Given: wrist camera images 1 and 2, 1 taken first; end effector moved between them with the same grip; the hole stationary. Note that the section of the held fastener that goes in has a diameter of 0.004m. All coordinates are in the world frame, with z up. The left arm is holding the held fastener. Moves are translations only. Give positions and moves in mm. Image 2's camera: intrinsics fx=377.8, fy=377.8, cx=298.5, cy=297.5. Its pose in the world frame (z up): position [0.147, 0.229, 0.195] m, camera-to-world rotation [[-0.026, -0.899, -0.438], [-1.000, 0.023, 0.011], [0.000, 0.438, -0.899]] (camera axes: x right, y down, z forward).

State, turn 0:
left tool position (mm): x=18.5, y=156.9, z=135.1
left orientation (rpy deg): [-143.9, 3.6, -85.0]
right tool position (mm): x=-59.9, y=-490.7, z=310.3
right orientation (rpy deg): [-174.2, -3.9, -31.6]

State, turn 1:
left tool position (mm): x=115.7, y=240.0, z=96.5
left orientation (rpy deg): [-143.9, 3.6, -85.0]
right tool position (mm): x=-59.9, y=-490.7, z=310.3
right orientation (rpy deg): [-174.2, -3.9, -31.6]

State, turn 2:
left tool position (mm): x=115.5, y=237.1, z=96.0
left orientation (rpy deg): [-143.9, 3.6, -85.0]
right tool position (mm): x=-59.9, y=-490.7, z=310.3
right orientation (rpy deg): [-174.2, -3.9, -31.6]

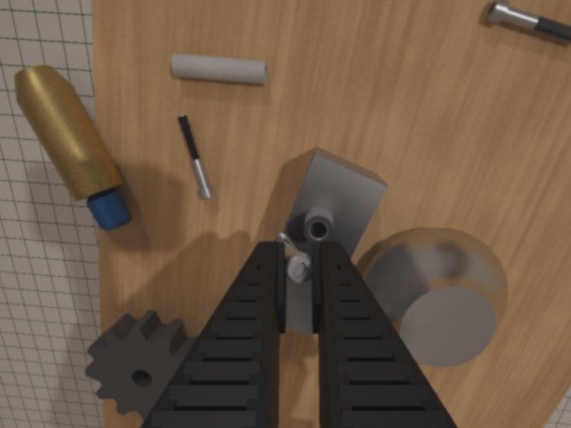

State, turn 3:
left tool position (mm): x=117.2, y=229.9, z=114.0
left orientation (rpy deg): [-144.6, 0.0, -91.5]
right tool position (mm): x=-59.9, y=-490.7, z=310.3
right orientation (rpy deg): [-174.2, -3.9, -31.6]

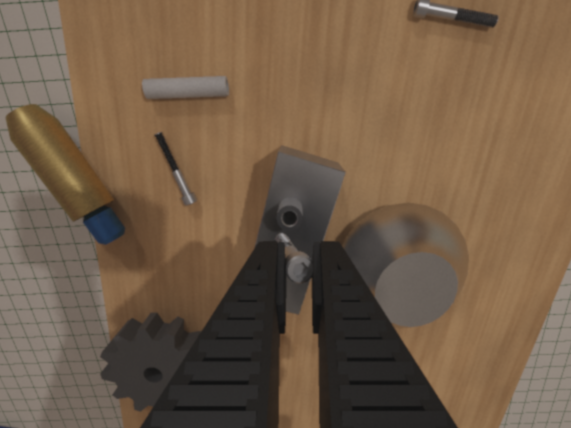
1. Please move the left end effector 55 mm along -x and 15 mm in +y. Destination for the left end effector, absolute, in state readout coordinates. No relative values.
x=62.2, y=244.9, z=114.0

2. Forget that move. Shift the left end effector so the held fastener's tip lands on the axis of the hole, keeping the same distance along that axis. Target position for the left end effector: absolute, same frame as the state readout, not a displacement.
x=117.6, y=228.1, z=114.0
